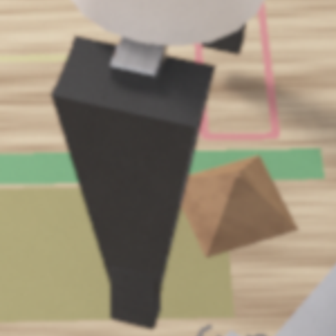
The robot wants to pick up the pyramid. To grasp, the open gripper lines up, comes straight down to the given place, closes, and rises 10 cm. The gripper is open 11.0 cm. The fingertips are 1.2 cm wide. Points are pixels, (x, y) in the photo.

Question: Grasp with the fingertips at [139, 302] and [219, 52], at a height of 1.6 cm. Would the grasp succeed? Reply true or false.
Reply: false
